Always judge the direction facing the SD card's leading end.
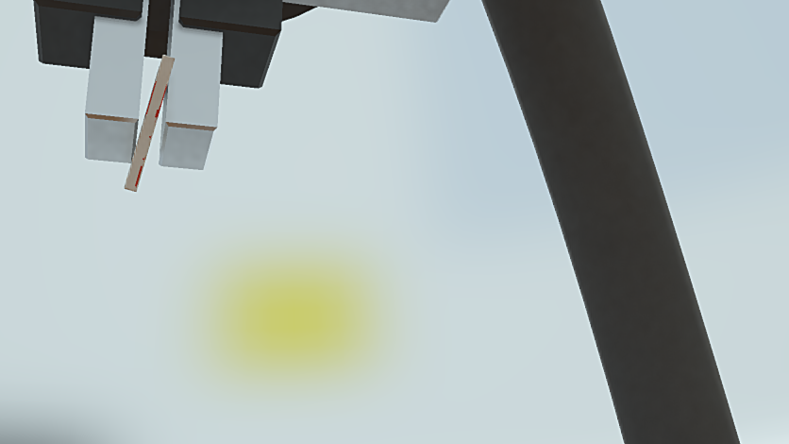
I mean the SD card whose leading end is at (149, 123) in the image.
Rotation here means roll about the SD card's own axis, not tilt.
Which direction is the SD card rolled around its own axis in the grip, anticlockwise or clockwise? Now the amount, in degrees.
11° clockwise
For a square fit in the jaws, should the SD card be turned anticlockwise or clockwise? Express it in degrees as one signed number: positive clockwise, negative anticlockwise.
-11
